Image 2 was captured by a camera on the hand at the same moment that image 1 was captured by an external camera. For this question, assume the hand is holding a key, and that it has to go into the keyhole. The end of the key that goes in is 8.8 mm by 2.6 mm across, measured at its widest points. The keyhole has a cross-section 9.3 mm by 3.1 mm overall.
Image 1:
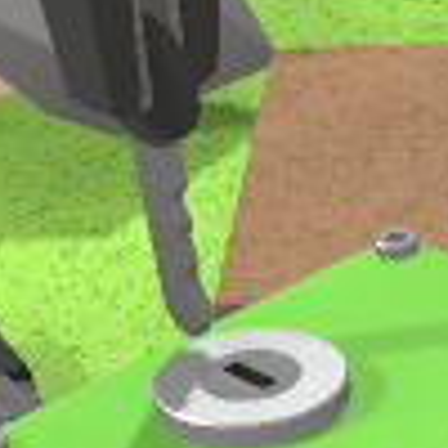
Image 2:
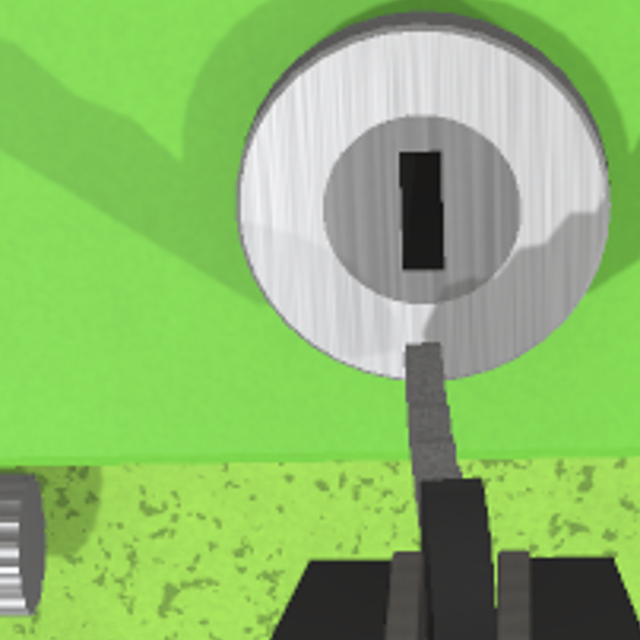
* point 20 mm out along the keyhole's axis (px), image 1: x=235, y=248

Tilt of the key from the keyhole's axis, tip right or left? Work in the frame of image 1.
right

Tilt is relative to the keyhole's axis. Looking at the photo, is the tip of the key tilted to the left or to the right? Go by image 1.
To the right.
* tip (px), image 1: x=195, y=332
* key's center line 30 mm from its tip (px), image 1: x=158, y=147
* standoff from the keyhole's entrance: 2.7 mm
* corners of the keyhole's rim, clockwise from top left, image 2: x=398, y=151, x=441, y=150, x=444, y=269, x=403, y=270
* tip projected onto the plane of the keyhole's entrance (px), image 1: x=197, y=348
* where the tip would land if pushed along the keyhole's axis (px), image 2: x=423, y=358
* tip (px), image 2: x=422, y=372
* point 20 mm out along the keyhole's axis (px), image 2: x=412, y=314
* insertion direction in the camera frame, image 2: [0.05, -0.49, 0.87]

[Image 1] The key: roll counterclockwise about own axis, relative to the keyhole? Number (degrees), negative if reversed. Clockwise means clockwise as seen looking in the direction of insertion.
0
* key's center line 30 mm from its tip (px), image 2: x=447, y=552
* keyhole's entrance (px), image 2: x=421, y=211

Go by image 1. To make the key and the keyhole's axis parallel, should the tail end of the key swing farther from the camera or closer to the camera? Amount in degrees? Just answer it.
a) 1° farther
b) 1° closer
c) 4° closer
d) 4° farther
d
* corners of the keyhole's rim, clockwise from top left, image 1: x=220, y=369, x=237, y=360, x=280, y=381, x=263, y=390
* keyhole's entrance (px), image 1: x=250, y=375

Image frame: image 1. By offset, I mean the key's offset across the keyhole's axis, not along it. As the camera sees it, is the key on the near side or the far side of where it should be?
the far side

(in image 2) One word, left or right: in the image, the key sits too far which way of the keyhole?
right

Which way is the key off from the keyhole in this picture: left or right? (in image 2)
right
